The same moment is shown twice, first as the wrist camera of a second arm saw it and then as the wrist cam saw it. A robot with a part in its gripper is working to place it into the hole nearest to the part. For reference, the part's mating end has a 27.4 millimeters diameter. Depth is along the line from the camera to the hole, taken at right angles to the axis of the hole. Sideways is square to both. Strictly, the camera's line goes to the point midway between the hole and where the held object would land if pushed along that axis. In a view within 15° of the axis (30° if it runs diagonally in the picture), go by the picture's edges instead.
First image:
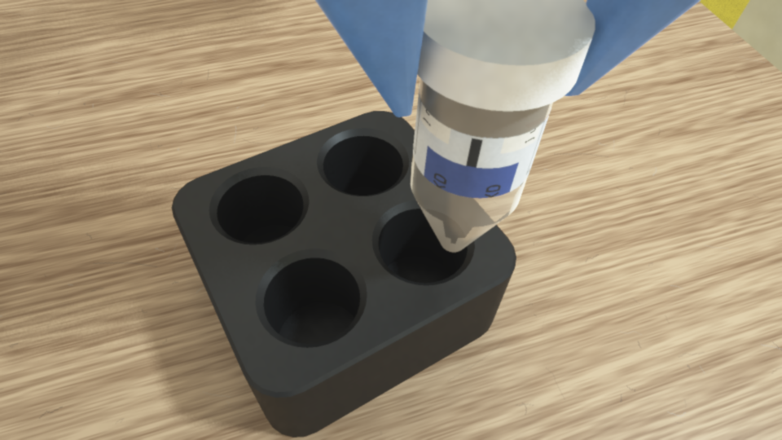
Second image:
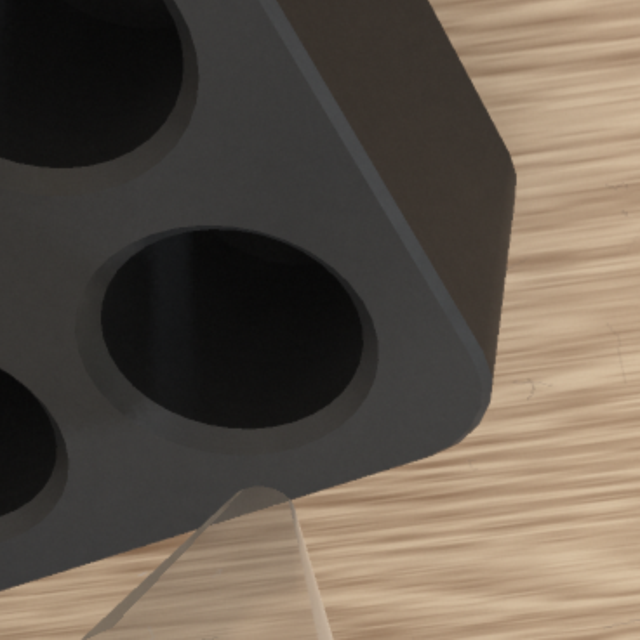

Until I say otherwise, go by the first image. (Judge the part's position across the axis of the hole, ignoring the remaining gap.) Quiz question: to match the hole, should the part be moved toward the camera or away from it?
Away from it
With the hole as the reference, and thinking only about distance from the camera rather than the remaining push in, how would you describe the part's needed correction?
Further from the camera
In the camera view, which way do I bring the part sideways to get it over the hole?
To the left
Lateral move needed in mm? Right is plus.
-8.7 mm
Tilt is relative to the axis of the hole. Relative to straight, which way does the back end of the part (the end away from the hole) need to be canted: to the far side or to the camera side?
Camera side
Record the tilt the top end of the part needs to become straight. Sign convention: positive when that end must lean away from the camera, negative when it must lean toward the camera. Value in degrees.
-2°
